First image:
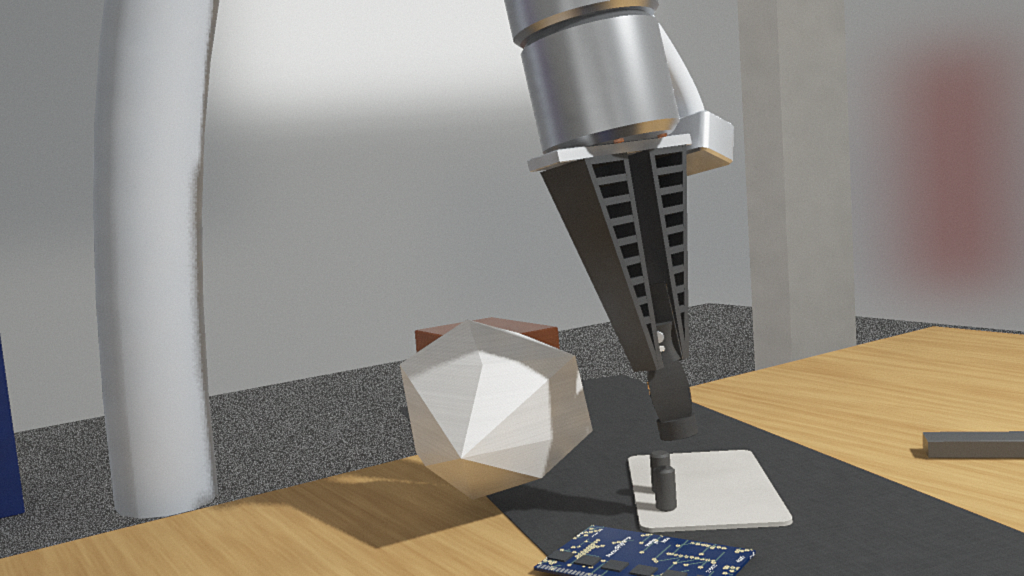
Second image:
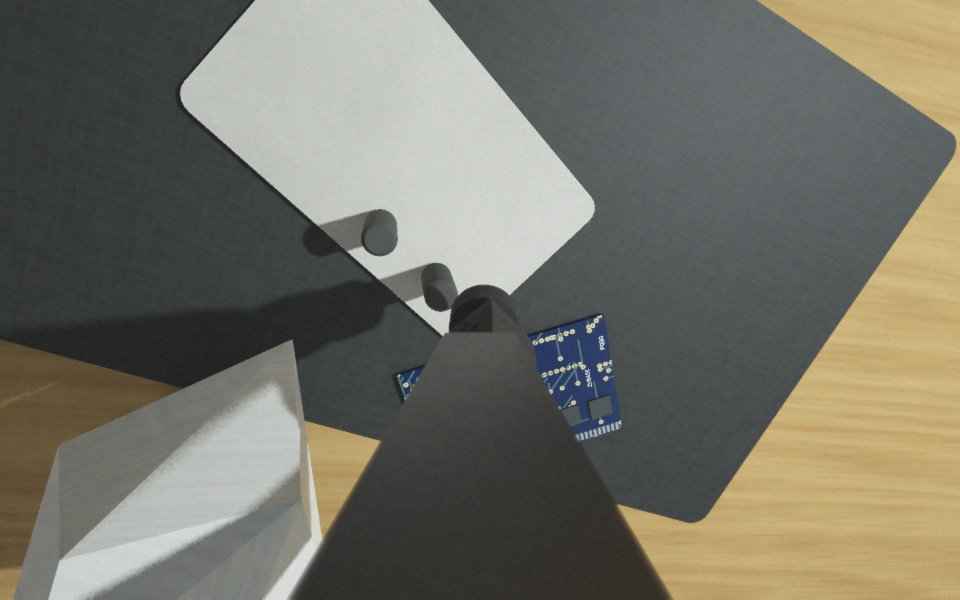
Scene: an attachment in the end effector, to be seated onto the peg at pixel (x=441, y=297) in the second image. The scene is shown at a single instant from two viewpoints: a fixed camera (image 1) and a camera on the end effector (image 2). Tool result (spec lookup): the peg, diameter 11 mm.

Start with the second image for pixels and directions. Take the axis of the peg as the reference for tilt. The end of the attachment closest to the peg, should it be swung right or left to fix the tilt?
It should be swung left.
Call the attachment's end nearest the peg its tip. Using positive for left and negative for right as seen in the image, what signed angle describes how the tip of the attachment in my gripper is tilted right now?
-10°
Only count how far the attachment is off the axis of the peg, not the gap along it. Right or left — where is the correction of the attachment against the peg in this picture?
Left
